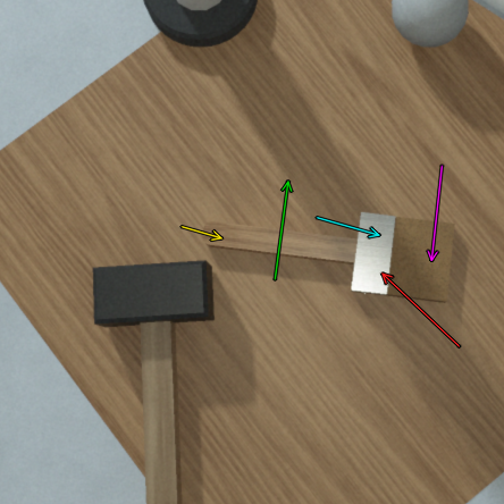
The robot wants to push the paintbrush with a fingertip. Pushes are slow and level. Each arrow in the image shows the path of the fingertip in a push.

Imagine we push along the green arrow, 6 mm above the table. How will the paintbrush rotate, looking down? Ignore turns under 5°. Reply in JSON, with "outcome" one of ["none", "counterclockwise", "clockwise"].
{"outcome": "clockwise"}
